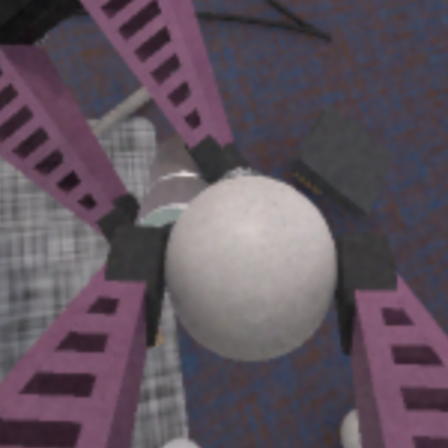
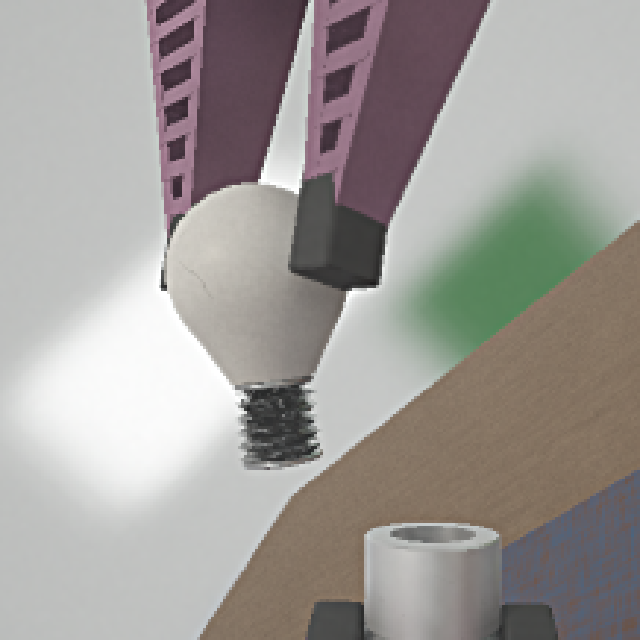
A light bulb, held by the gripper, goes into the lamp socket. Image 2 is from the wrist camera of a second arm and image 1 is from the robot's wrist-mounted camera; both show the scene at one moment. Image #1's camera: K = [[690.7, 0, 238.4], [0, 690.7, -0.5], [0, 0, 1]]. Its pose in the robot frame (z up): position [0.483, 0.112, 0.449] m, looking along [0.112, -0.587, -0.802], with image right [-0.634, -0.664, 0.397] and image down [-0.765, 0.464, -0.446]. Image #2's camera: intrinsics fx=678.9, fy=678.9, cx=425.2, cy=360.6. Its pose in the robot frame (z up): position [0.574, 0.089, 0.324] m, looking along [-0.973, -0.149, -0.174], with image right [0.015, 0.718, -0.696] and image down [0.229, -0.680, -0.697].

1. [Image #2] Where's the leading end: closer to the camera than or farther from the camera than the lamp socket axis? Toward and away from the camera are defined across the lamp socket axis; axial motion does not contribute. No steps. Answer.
closer

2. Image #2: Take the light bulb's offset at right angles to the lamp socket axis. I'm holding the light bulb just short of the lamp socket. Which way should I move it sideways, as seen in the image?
Right.

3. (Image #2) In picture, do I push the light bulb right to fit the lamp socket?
Yes

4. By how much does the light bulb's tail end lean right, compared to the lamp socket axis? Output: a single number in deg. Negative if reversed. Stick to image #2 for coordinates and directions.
-7

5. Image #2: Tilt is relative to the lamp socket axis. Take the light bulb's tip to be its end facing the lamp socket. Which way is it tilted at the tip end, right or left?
right

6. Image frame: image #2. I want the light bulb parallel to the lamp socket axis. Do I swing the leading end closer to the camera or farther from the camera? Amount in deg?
closer, 4°

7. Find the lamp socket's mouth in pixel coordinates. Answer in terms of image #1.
(178, 249)

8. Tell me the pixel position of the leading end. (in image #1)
(243, 197)

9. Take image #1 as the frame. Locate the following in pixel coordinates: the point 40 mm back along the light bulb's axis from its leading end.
(253, 288)

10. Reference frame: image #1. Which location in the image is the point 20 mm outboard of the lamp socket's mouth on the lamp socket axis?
(171, 303)

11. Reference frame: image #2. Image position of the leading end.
(282, 461)

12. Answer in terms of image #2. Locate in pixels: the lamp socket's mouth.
(433, 533)

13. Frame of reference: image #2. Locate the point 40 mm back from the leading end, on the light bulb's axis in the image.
(254, 224)

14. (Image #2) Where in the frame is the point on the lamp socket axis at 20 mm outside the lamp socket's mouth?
(434, 420)

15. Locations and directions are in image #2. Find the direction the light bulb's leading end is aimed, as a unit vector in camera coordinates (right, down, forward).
[0.11, 0.99, 0.03]

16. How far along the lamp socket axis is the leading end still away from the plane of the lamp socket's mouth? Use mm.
13.0 mm

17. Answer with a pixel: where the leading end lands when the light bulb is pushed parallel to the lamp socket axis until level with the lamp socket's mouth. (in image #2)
(281, 539)

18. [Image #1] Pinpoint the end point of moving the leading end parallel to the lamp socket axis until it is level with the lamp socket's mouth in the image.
(243, 169)

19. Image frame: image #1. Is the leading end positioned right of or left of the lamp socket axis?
right
